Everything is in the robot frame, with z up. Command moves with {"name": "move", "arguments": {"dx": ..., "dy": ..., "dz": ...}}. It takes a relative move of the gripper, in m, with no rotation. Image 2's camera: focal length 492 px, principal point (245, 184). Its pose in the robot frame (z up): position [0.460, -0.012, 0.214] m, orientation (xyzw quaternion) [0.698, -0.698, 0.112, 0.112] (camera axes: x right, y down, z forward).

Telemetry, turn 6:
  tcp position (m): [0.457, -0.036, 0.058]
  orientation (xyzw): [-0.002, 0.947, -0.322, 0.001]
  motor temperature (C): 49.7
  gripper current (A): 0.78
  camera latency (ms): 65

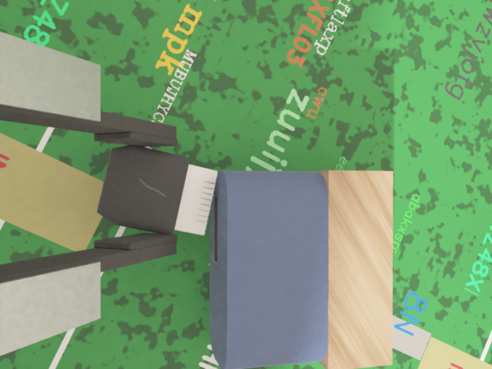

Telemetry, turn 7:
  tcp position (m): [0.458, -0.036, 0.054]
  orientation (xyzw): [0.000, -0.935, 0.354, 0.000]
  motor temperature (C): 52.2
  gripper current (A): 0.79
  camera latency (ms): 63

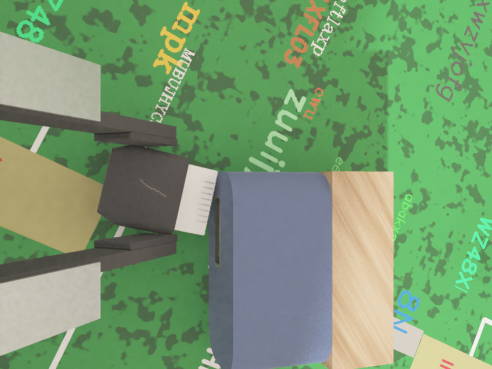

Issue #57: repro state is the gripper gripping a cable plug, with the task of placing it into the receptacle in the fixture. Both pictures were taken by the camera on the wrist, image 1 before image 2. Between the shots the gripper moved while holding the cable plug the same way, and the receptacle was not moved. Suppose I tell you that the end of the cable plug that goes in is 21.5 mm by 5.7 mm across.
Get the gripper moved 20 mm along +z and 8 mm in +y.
{"name": "move", "arguments": {"dx": 0.000, "dy": 0.008, "dz": 0.020}}

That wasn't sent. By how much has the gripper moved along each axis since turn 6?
[0.001, 0.000, -0.004]

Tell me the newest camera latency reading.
63 ms
